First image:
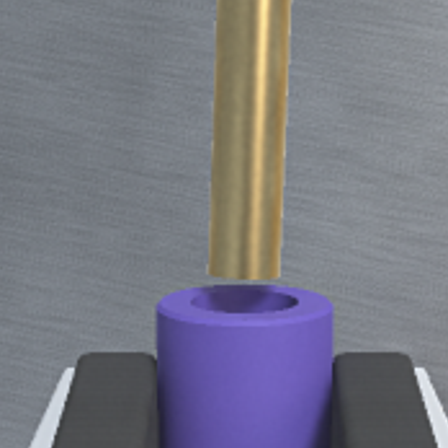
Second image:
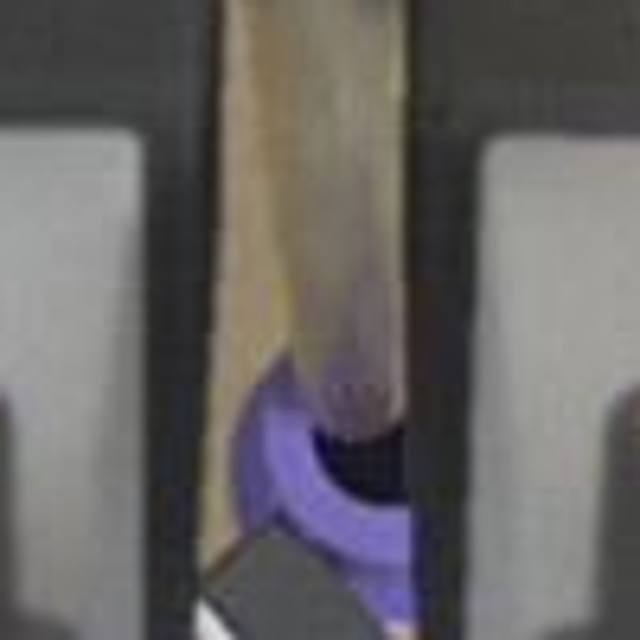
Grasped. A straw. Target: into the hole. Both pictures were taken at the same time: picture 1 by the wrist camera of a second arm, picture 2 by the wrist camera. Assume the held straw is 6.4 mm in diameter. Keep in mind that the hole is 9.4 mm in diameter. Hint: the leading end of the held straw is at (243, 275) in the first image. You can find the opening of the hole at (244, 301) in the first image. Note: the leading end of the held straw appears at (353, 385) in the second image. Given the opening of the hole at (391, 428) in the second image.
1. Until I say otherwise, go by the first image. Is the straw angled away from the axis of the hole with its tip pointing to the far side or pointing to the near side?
near side
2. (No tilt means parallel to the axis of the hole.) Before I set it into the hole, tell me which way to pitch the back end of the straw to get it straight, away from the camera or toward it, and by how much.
Toward the camera by 5°
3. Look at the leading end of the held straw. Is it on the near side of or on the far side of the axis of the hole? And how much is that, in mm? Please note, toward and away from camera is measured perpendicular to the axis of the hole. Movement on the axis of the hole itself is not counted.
far side, 3 mm
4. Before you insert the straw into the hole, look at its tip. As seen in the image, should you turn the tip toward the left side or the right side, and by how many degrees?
The right side, 2 degrees
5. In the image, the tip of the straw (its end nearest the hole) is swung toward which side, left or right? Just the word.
left
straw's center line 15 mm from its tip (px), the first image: (250, 98)
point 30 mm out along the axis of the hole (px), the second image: (404, 381)
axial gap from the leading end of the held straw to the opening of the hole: 2 mm
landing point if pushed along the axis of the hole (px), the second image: (353, 388)
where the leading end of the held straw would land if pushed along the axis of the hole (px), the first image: (243, 293)
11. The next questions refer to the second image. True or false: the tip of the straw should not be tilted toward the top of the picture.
False
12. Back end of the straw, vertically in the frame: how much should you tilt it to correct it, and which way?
5°, down
